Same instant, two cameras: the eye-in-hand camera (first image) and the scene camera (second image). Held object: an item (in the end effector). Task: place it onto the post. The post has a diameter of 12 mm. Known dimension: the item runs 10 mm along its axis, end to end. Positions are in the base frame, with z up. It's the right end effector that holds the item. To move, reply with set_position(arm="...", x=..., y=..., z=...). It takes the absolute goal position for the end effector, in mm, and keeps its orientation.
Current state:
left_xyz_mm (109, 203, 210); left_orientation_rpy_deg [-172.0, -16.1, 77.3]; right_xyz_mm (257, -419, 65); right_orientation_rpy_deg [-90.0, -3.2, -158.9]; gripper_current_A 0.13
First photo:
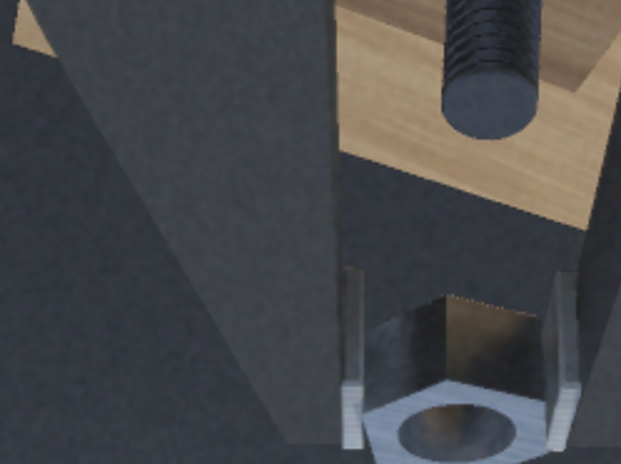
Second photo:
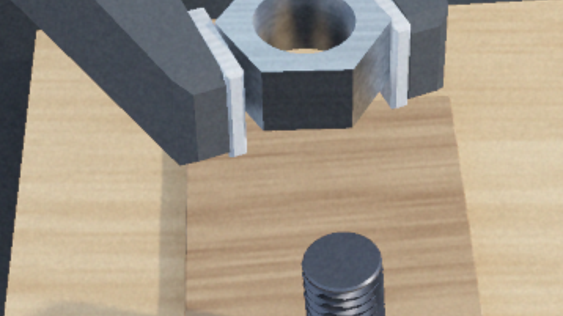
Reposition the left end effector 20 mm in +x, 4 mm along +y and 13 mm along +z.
set_position(arm="left", x=129, y=207, z=223)
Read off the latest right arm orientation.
[-90.0, -3.2, -158.9]
